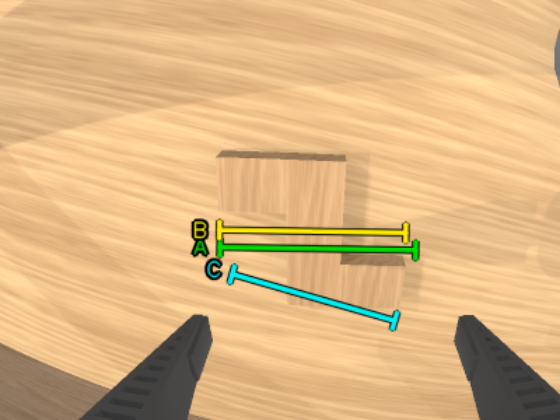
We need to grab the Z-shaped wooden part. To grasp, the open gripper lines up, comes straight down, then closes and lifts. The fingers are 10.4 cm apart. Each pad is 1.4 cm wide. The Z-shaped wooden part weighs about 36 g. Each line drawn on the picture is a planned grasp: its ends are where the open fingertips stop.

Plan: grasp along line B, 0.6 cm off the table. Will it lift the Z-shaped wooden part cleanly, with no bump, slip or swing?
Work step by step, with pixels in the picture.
Open fingertips: (219, 229) and (405, 232)
Way in: clear.
The fingers overlap it by 0.6 cm from their tips.
Width at the pads: 2.9 cm
Once gripped, the pads press on it head-on.
Weight: about 36 g
Center of mass: (314, 234), 0.2 cm horizontally from the middle of where it's gripped
The pads can hold that.
Answer: Yes
